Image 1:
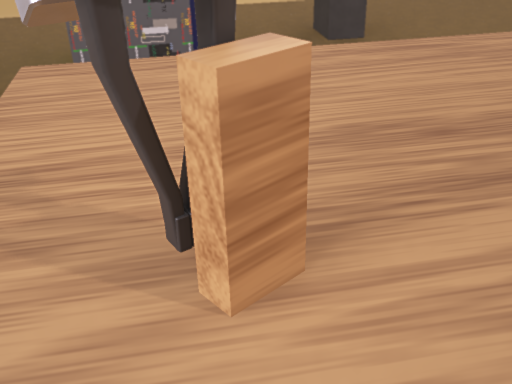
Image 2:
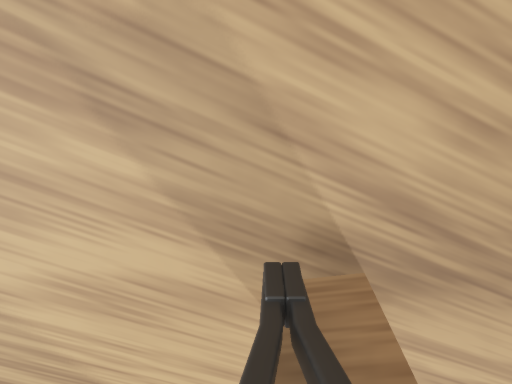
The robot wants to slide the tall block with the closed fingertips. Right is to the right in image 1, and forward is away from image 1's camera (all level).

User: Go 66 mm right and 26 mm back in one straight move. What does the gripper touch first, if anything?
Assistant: The tall block
